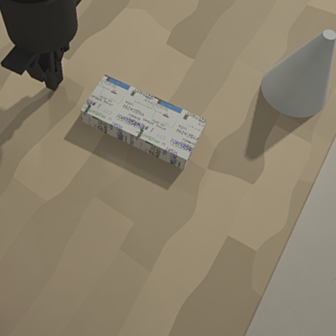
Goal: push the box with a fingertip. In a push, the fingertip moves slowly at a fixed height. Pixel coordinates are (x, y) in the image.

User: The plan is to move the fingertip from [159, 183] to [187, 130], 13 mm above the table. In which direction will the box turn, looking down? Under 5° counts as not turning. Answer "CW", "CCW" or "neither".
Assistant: CCW
